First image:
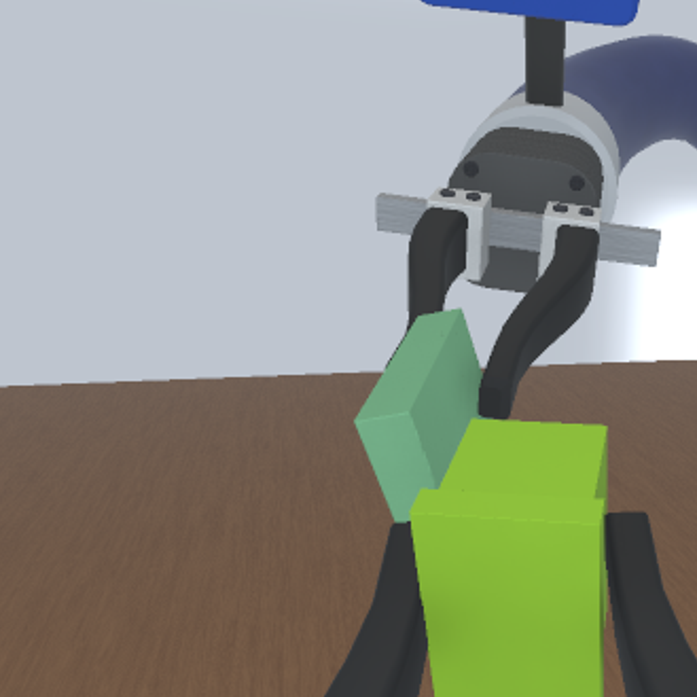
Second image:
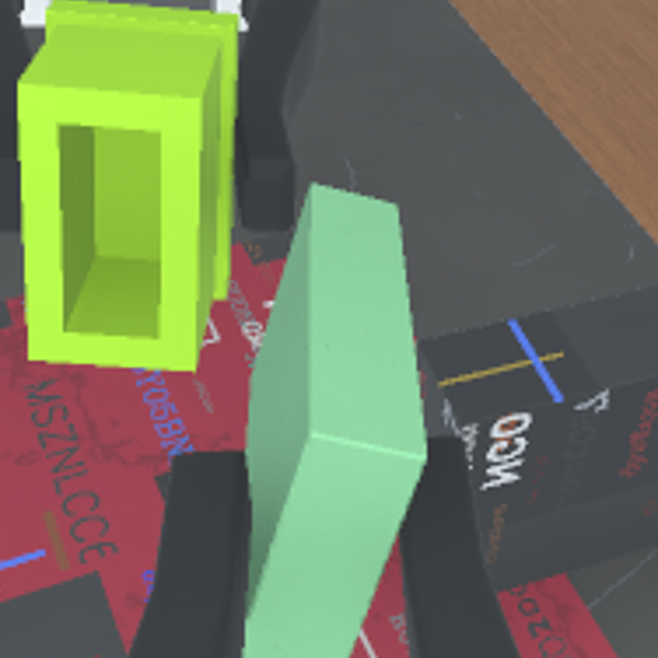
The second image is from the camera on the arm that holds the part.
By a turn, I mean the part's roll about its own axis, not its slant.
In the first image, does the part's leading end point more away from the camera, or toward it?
toward
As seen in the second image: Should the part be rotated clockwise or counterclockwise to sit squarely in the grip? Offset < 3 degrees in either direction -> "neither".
counterclockwise
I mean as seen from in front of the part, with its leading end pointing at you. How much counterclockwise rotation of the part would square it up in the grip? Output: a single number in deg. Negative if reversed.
-19
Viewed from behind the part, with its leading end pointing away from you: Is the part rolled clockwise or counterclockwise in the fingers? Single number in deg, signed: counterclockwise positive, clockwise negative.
-19
